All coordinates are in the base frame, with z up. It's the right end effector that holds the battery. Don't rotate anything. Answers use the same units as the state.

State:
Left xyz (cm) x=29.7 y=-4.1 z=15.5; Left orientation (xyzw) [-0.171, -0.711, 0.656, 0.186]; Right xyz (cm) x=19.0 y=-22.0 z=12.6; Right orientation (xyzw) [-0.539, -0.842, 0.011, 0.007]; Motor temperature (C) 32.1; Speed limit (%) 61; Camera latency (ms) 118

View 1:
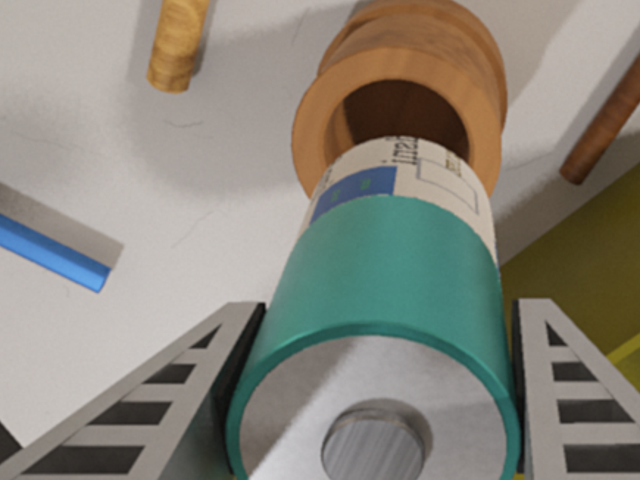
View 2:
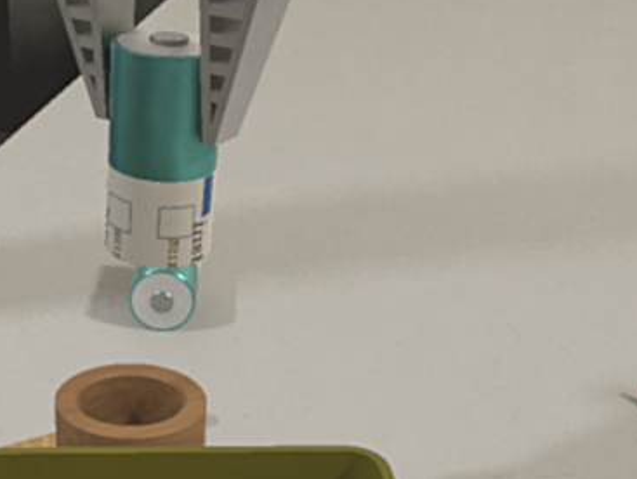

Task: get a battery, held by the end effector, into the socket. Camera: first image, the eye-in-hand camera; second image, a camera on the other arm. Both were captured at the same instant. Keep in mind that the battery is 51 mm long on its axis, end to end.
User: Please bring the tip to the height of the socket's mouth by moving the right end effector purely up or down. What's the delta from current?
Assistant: x=0.0 y=0.0 z=-4.3
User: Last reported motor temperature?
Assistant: 32.1 C
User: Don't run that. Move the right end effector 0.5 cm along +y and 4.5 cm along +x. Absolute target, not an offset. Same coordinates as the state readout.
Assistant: x=23.5 y=-21.5 z=12.6
